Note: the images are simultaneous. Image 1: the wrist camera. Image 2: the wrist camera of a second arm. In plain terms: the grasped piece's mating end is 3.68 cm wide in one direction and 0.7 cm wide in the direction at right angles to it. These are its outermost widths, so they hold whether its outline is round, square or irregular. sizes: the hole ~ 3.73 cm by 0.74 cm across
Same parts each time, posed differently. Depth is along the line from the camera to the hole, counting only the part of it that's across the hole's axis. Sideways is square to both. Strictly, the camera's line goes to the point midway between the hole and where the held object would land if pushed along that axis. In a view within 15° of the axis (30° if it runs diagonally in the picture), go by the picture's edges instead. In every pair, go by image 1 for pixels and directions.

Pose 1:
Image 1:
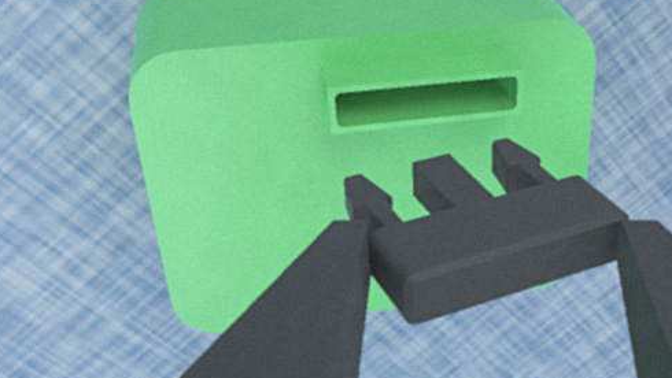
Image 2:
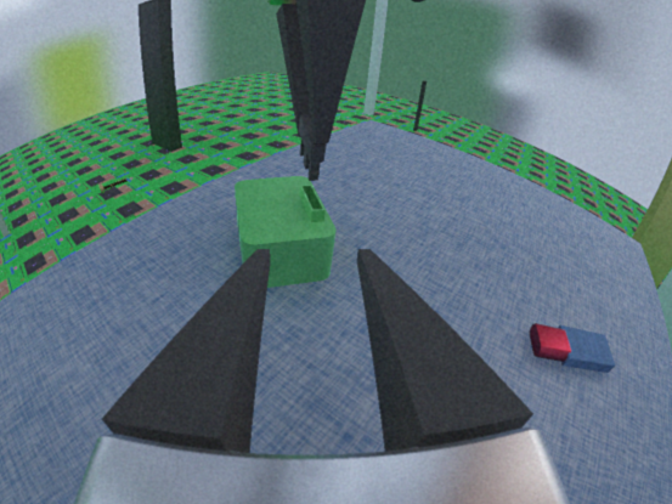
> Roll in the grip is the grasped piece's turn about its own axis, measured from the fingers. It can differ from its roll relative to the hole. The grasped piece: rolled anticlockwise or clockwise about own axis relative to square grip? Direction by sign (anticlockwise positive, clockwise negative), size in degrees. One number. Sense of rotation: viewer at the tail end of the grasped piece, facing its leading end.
-1
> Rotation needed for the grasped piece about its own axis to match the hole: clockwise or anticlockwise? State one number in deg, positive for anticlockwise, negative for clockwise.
0
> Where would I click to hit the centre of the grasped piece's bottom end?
[429, 173]
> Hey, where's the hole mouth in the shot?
[428, 101]
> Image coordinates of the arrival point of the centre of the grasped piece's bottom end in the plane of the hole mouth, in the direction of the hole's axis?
[405, 117]

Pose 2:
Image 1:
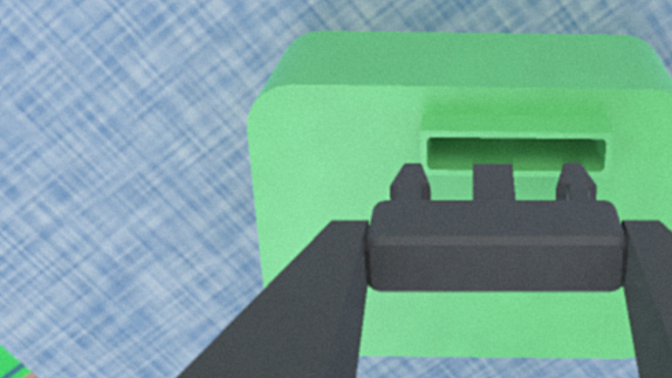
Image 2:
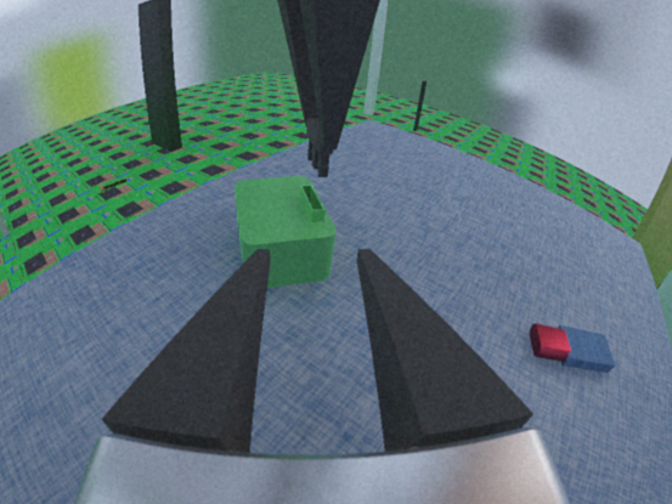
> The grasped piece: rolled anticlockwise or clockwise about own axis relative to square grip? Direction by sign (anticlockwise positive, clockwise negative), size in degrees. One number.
0
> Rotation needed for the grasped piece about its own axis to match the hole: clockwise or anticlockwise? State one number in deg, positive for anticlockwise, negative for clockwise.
-1
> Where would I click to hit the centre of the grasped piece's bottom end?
[492, 179]
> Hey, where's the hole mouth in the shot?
[516, 154]
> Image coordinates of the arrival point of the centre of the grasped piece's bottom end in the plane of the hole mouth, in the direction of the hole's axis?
[490, 136]

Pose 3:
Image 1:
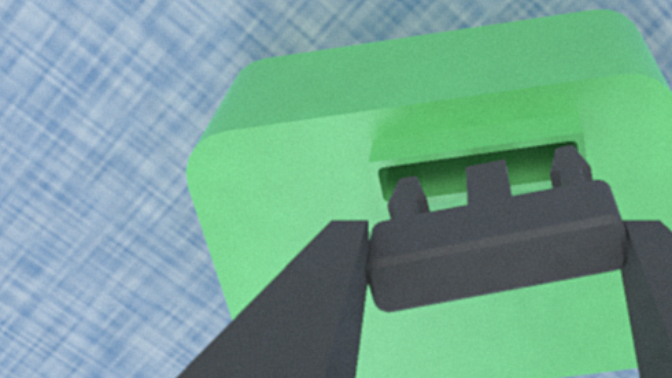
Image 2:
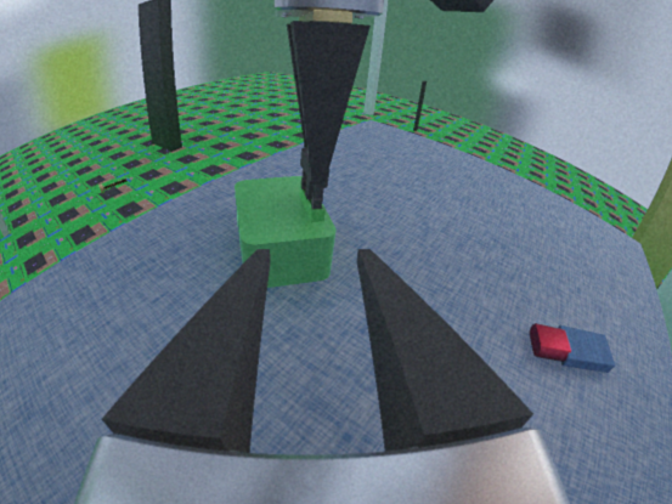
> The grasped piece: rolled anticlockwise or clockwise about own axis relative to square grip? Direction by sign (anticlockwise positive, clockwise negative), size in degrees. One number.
+11
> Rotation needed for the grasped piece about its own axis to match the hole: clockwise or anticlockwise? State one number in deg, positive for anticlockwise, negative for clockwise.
-3
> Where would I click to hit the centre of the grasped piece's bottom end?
[488, 179]
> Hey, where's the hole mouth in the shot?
[479, 172]
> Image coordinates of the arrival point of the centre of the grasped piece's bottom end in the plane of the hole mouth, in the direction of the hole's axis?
[488, 177]

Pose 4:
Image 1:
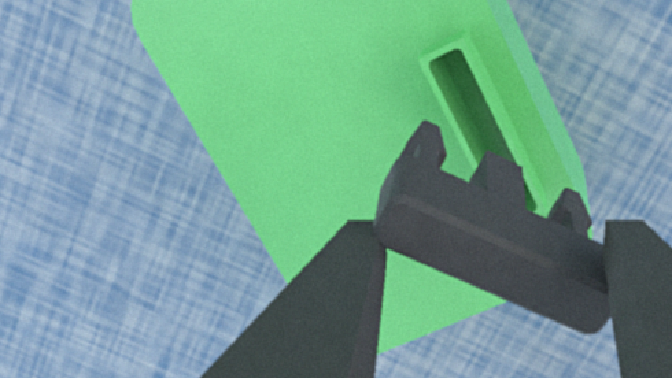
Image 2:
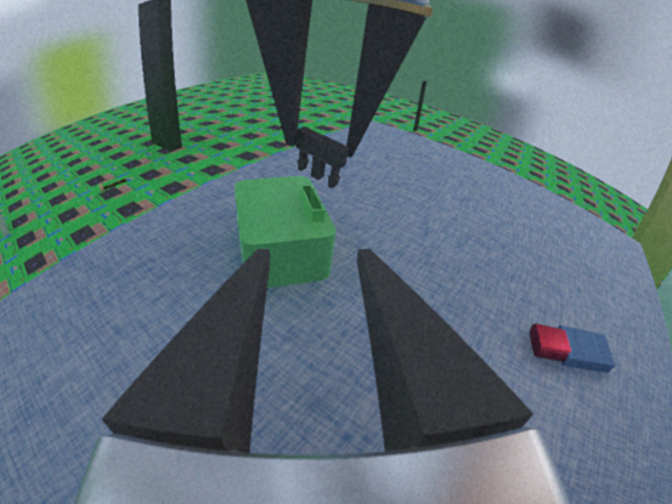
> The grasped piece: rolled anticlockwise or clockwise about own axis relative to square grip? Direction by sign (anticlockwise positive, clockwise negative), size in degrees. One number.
-28
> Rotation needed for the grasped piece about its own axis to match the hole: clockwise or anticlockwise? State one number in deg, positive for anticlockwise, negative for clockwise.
-36
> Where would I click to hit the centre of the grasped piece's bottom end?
[495, 172]
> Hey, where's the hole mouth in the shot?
[484, 137]
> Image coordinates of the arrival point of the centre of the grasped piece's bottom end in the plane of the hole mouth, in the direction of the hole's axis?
[499, 144]

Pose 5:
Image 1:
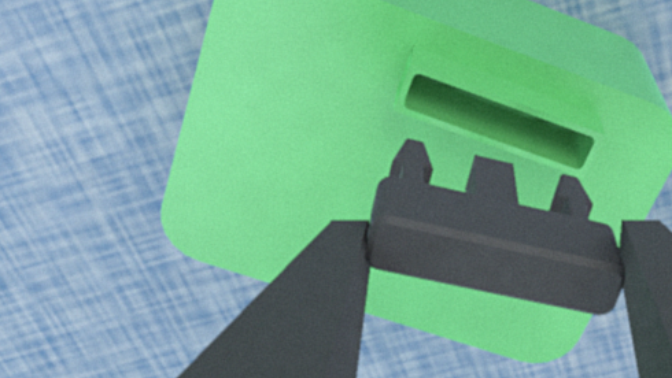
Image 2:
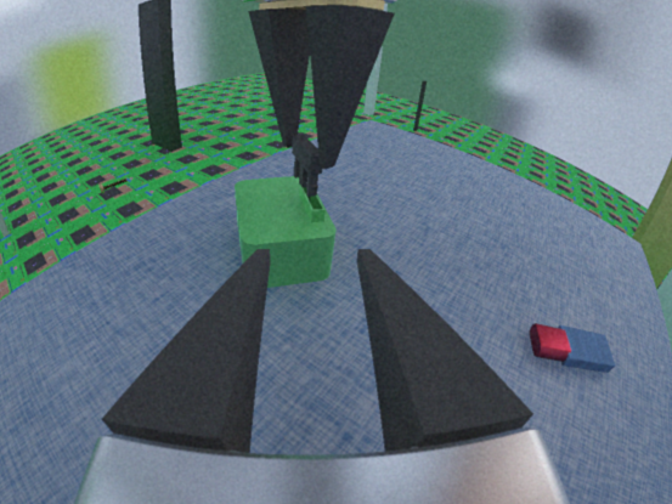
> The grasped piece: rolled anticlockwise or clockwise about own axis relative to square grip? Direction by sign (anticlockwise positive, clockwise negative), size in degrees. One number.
-15
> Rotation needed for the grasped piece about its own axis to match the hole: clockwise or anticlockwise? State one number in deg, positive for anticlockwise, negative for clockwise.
-7
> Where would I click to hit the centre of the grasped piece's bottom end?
[489, 174]
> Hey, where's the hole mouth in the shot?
[500, 122]
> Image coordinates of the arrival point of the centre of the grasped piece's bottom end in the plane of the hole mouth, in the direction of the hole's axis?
[487, 150]

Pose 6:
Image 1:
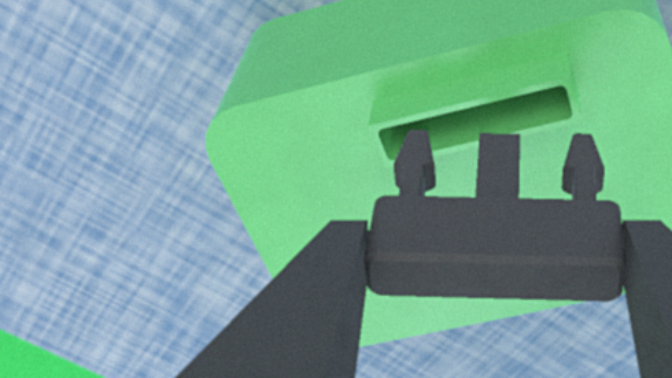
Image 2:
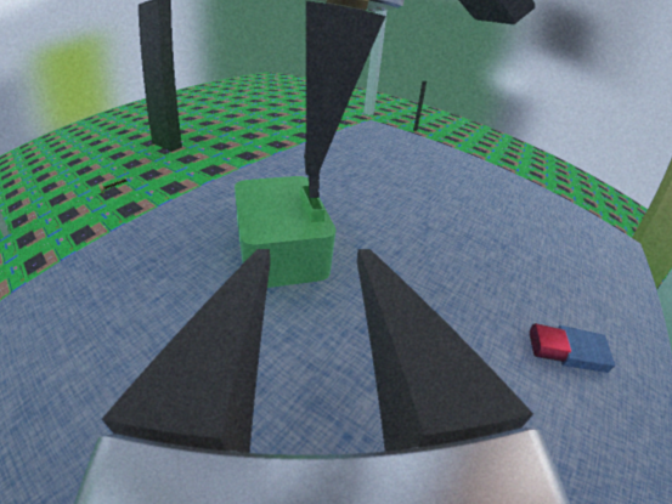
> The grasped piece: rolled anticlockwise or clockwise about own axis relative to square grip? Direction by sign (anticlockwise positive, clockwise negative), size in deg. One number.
+1
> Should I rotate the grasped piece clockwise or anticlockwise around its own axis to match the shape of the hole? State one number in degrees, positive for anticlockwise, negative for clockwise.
+16
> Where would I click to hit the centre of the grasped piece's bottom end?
[499, 147]
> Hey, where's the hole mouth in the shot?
[474, 124]
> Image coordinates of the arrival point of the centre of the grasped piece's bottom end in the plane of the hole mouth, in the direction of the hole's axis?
[499, 116]
